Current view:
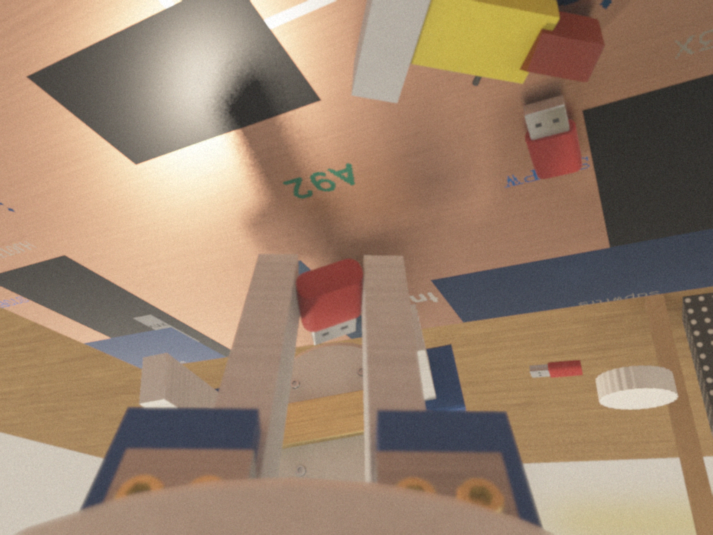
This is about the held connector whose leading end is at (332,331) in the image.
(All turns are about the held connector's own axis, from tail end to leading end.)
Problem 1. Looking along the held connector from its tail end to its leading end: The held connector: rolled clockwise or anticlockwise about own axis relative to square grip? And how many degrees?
Anticlockwise, 21°

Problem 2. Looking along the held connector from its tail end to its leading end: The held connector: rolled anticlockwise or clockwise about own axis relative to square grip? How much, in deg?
Anticlockwise, 21°

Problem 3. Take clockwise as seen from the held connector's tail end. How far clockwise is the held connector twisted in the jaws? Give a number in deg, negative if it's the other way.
-21
